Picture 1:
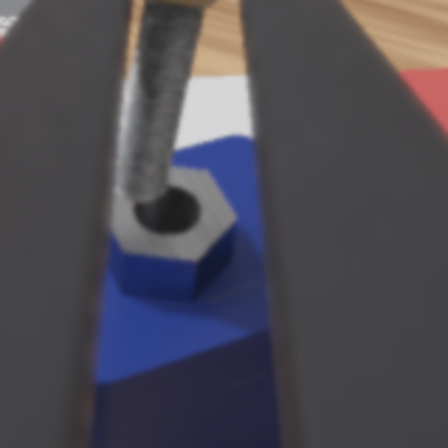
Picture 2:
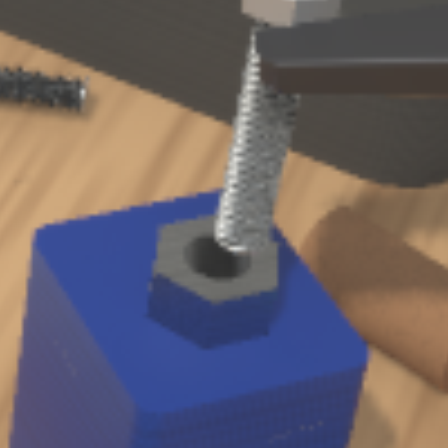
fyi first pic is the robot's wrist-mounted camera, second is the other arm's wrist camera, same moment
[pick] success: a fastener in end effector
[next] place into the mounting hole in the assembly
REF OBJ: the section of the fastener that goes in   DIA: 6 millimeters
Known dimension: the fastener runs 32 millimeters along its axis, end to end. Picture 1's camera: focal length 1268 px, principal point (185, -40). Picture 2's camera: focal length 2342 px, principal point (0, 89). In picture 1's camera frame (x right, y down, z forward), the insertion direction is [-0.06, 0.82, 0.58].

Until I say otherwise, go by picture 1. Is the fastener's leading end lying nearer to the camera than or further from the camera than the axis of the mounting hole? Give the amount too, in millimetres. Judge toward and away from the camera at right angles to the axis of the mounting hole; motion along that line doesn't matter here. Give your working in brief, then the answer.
Picture 1: tip at (138, 182), mounting hole at (167, 209)
Picture 2: tip at (240, 238), mounting hole at (217, 257)
Let g be the gap along the axis, d the offset away from picture 1's camera, and s the offset to the right in picture 1
s ≈ -3.2 mm
In picture 1 it looks 2.6 mm out along the axis: 0.69 g + 0.72 d + 0.01 s = 2.6
In picture 2 it looks 2.0 mm across the axis (right is positive): -0.99 d - 0.14 s = 2.0
Solving: g = 5.5 mm, d = -1.6 mm
Answer: 1.6 mm nearer
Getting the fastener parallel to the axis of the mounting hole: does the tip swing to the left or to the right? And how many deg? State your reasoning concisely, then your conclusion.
Tip at (138, 182)
20 mm back along its center line: (167, 38)
If it were straight, that would be at (146, 32)
The difference has a component of 22.2 px to the right
At about 10.52 px/mm, that's 22.2 / 10.52 = 2.1 mm
Its top leans asin(2.1 / 20) = 6° that way, so its tip points to the left
Answer: 6° right
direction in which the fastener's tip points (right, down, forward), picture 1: [-0.16, 0.79, 0.60]
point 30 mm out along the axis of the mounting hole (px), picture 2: (257, 31)
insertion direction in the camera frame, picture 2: [-0.08, 0.80, 0.59]
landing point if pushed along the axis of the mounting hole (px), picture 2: (233, 277)
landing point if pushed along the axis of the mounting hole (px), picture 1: (136, 219)
